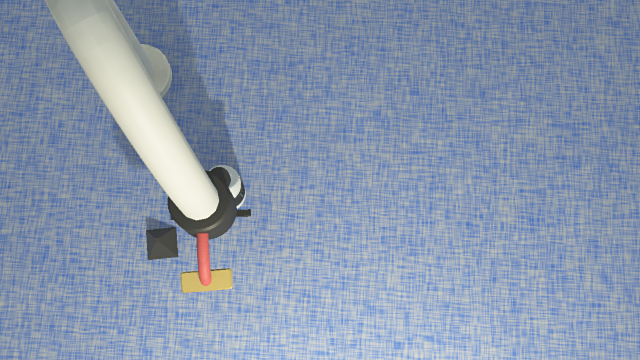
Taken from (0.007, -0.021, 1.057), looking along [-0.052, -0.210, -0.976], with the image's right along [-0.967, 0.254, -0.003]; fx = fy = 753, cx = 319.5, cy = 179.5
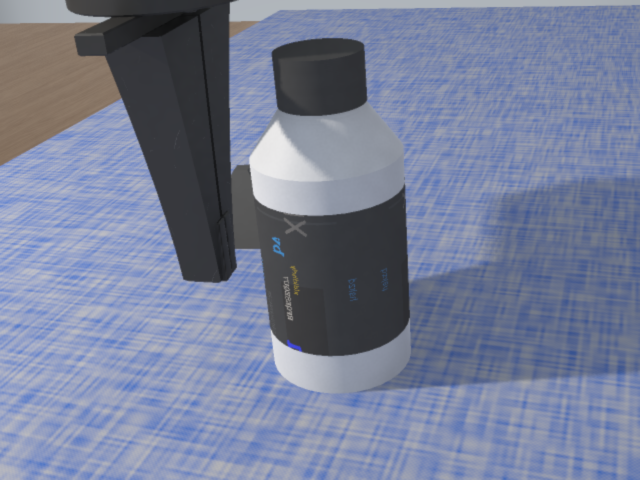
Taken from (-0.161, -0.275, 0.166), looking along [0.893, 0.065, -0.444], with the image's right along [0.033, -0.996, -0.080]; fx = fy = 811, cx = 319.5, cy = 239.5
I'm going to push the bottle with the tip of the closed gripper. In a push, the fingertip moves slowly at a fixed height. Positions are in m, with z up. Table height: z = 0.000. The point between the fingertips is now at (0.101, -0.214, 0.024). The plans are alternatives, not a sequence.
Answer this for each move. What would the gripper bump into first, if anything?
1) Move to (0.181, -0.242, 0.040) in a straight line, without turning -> Nothing
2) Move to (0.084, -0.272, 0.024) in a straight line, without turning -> The bottle
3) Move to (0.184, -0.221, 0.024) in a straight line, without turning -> The pyramid
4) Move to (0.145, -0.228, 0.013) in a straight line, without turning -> Nothing
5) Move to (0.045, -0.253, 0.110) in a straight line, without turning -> The bottle
